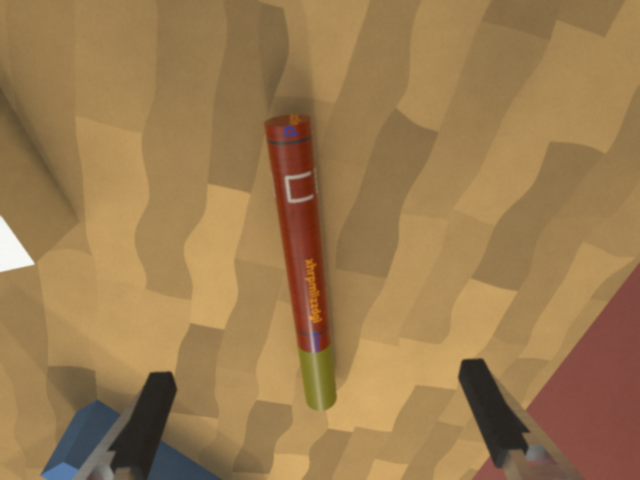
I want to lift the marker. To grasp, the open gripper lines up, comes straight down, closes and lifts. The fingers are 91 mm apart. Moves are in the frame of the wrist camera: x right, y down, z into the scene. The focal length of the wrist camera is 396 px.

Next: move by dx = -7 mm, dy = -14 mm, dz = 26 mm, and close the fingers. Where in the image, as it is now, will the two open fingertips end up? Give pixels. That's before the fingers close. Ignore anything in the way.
(183, 319) and (418, 309)

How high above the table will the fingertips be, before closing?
25 mm

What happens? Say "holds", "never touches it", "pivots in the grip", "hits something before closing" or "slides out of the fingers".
never touches it
